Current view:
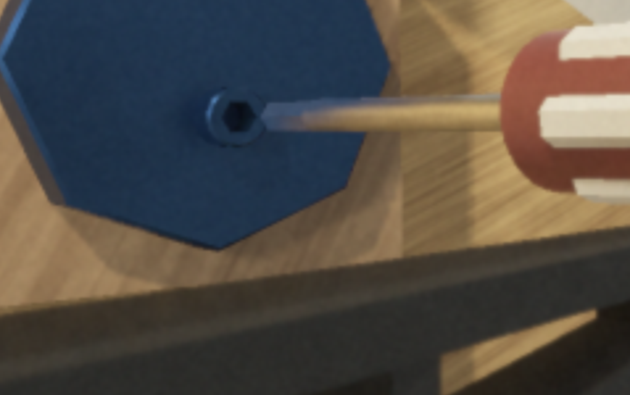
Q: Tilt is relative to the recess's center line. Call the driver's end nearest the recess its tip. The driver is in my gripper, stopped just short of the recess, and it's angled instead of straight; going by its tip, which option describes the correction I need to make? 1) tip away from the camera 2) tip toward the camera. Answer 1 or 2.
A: 1
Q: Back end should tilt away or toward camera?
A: toward
